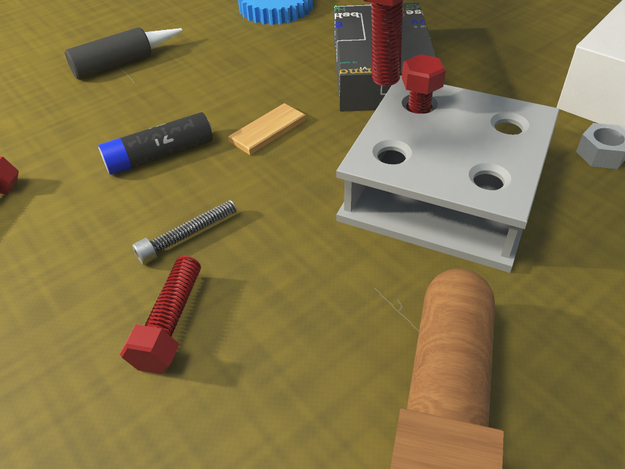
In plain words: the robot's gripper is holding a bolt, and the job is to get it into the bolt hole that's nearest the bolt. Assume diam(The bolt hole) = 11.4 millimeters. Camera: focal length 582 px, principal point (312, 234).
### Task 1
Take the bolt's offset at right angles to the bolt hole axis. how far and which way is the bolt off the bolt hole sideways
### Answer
4.3 mm left
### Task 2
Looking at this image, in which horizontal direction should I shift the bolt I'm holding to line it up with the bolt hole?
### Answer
To the right.
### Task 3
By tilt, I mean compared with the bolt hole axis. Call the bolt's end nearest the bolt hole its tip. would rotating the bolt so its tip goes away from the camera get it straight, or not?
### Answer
no
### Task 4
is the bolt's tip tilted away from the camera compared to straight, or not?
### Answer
yes
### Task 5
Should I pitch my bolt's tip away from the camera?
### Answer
No.
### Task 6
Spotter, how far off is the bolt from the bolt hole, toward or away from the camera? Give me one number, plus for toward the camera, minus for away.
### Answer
+1.7 mm
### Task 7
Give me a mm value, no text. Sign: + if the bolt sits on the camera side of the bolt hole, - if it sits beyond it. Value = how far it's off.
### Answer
1.7
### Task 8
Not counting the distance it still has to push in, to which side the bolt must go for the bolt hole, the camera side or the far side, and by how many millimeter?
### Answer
To the far side, 1.7 mm.
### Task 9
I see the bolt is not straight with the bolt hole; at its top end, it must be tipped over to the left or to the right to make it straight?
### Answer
It must be tipped to the right.
